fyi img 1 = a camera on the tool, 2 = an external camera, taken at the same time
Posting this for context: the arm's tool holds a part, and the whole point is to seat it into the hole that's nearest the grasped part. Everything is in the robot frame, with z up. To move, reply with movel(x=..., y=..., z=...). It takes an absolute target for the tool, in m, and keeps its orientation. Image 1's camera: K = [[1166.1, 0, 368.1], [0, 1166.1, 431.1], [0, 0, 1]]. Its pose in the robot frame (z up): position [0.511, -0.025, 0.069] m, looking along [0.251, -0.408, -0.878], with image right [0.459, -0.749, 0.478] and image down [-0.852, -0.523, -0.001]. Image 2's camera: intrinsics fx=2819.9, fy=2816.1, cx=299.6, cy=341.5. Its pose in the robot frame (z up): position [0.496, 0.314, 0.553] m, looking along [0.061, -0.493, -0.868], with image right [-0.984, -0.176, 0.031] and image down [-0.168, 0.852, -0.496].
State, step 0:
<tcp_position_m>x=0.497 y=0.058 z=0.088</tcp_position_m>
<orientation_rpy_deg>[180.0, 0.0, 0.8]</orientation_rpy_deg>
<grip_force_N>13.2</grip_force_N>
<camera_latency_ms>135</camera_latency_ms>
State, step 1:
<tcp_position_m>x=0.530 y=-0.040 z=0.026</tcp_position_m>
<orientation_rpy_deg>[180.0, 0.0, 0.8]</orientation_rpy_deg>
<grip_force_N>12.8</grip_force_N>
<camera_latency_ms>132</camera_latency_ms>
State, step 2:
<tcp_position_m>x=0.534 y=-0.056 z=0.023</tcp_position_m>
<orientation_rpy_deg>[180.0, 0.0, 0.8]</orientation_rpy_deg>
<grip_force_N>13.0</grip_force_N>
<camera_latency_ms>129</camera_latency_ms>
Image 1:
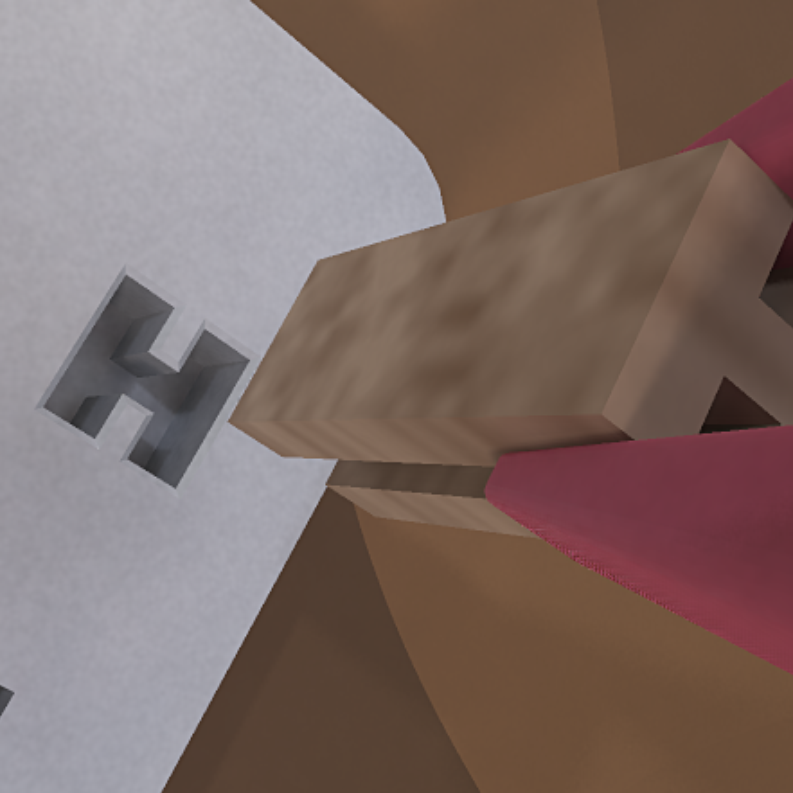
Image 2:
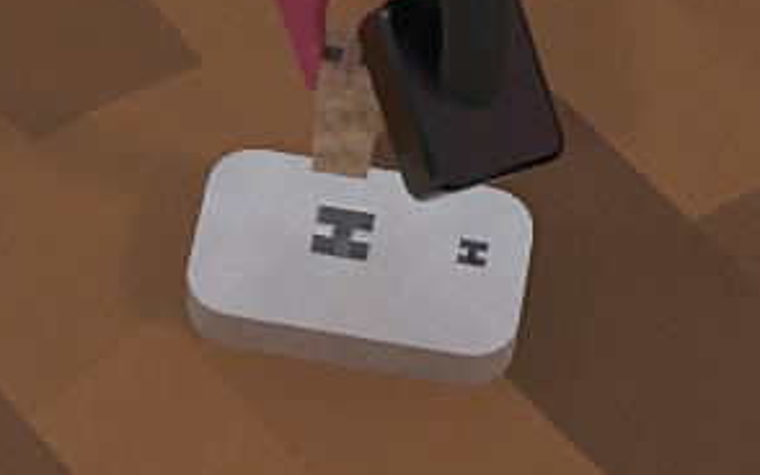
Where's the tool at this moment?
x=0.534 y=-0.056 z=0.023
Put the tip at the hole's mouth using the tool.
movel(x=0.532, y=-0.050, z=-0.003)
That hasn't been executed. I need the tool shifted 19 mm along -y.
movel(x=0.534, y=-0.075, z=0.023)
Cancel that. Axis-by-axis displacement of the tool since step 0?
x=0.037 y=-0.114 z=-0.065
